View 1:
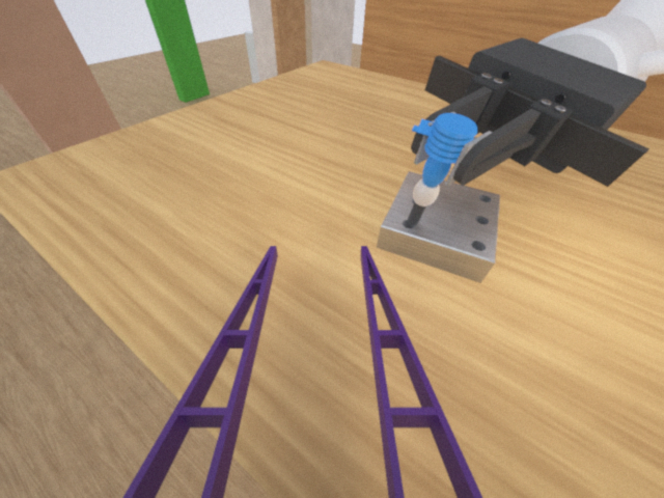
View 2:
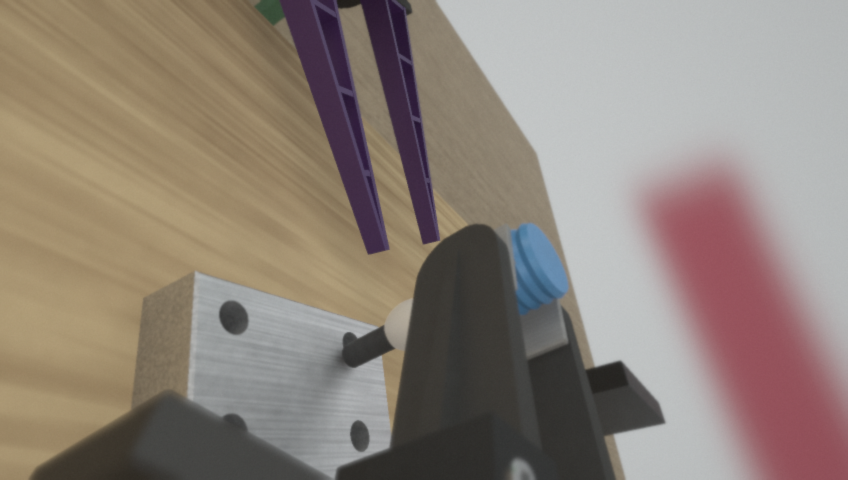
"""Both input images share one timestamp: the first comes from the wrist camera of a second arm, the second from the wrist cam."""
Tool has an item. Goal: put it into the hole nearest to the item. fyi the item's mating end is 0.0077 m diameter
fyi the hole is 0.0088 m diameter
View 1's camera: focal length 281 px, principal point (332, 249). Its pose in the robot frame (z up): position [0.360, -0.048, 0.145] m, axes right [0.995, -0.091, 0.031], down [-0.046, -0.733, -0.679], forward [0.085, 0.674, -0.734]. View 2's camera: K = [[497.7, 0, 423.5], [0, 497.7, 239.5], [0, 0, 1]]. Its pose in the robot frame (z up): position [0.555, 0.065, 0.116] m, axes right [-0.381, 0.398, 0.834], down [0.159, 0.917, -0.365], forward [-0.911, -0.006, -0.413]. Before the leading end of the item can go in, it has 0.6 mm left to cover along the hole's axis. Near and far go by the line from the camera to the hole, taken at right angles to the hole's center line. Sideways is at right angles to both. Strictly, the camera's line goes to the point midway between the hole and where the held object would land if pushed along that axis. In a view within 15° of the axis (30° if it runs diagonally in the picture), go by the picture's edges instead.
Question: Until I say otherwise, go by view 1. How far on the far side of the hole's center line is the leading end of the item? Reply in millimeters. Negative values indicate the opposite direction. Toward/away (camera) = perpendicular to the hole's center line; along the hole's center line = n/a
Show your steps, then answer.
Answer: View 1: tip at (412, 220), hole at (408, 224)
View 2: tip at (350, 356), hole at (351, 345)
Let g be the gap along the axis, d the offset away from view 1's camera, and s the offset to the right in view 1
s ≈ 1.9 mm
In view 1 it looks 2.8 mm out along the axis: 0.77 g + 0.64 d = 2.8
In view 2 it looks 3.0 mm across the axis (down is positive): 0.95 d - 0.31 s = 3.0
Solving: g = 0.5 mm, d = 3.8 mm
=> 3.8
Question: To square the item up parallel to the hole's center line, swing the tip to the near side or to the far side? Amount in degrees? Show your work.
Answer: Tip at (412, 220)
50 mm back along its center line: (441, 156)
If it were straight, that would be at (435, 151)
The difference has a component of 3.6 px to the near side
At about 0.89 px/mm, that's 3.6 / 0.89 = 4.0 mm
Its tail end leans asin(4.0 / 50) = 5° that way, so its tip points to the far side
=> 5 degrees to the near side
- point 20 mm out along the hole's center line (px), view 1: (416, 199)
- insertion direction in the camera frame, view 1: [-0.03, 0.68, 0.73]
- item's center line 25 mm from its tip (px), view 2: (412, 325)
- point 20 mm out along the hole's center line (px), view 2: (404, 326)
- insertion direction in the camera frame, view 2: [-0.83, 0.37, 0.41]
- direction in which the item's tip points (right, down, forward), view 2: [-0.77, 0.46, 0.44]
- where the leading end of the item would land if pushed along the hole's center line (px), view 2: (349, 356)
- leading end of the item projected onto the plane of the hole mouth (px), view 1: (412, 221)
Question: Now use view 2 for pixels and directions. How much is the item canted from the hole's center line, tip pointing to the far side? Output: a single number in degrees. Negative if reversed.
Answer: 3
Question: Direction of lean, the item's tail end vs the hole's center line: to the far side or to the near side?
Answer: near side
